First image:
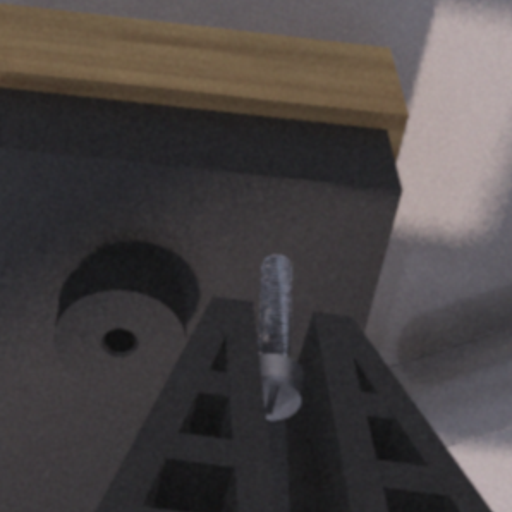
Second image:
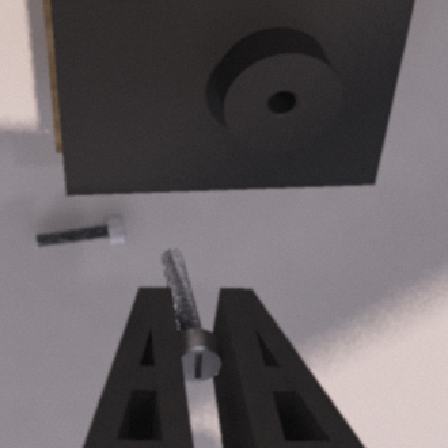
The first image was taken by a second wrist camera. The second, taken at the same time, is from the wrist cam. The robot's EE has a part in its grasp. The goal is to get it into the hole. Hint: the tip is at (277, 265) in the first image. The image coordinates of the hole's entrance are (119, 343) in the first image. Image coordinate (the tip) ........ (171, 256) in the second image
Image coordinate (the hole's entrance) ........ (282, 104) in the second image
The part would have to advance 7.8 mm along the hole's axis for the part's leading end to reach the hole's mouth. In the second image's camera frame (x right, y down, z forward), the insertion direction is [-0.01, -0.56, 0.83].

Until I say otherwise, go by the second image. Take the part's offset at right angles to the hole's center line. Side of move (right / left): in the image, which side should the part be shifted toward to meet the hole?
Right
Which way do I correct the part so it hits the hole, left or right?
right
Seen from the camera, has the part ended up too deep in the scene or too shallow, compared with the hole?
Too deep
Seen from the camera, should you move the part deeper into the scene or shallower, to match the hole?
Shallower
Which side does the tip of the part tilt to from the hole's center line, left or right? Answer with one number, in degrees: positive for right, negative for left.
-5
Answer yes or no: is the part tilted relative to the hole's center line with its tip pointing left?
Yes
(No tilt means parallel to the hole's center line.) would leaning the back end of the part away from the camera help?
yes
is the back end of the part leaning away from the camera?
no
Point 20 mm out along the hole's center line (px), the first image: (110, 471)
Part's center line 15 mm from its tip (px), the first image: (272, 372)
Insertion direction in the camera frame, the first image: [0.00, -0.61, 0.79]
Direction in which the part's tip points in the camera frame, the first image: [0.08, -0.66, 0.74]
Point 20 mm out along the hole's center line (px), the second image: (323, 210)
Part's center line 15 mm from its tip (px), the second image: (192, 343)
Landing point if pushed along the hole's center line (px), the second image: (166, 216)
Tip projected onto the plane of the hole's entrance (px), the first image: (273, 221)
